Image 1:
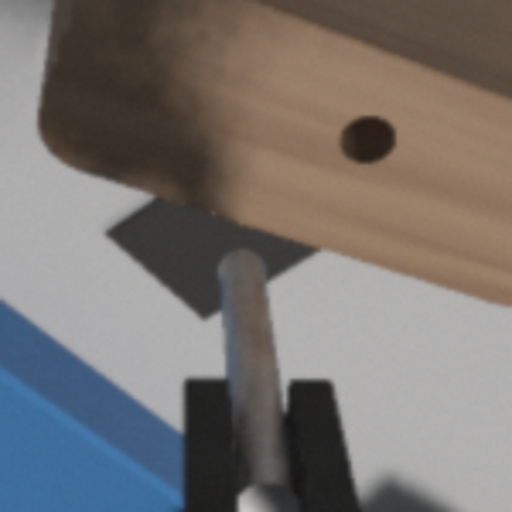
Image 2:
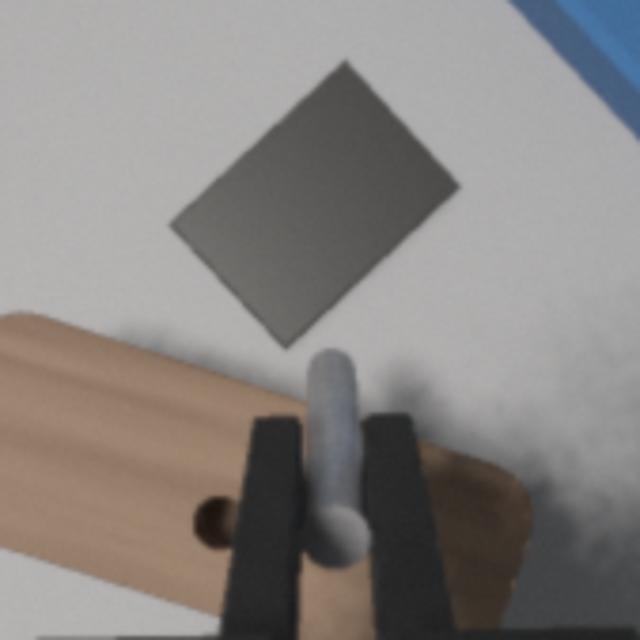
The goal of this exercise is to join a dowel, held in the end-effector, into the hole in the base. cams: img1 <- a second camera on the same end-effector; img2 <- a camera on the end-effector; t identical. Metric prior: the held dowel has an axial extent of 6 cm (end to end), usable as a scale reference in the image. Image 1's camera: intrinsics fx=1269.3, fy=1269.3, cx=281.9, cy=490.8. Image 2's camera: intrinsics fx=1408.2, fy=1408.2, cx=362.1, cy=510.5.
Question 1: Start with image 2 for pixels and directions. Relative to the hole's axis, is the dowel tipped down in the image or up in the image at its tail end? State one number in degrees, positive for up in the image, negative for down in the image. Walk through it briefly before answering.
Tip at (331, 371)
50 mm back along its center line: (334, 500)
If it were straight, that would be at (337, 339)
The difference has a component of 160.5 px down in the image
At about 10.08 px/mm, that's 160.5 / 10.08 = 15.9 mm
Its tail end leans asin(15.9 / 50) = 19° that way, so its tip points up in the image
Answer: -19
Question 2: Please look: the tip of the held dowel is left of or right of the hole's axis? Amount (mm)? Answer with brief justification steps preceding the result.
Tip at (331, 371), hole at (220, 523)
Gap along the axis ≈ 3.8 mm
Pushed straight in, it lands at (331, 373)
Its miss has a component of 111.6 px right
Scale that way ≈ 7.34 px/mm
Offset = 111.6 / 7.34 = 15.2 mm
Answer: right, 15.2 mm
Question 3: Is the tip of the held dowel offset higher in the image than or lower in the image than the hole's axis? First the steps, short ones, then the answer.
Tip at (331, 371), hole at (220, 523)
Gap along the axis ≈ 3.8 mm
Pushed straight in, it lands at (331, 373)
Its miss has a component of 149.7 px up in the image
Scale that way ≈ 7.33 px/mm
Offset = 149.7 / 7.33 = 20.4 mm
Answer: higher
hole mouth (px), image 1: (367, 140)
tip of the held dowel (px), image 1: (241, 271)
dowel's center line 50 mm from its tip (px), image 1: (261, 455)
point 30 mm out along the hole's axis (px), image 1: (387, 297)
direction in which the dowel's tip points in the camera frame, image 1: [-0.07, -0.55, 0.84]
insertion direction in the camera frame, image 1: [-0.03, -0.78, 0.62]
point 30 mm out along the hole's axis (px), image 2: (202, 534)
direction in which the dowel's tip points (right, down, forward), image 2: [-0.03, -0.35, 0.94]
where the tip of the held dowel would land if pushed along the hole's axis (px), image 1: (241, 253)
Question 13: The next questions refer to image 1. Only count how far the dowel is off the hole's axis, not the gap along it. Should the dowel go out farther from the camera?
No
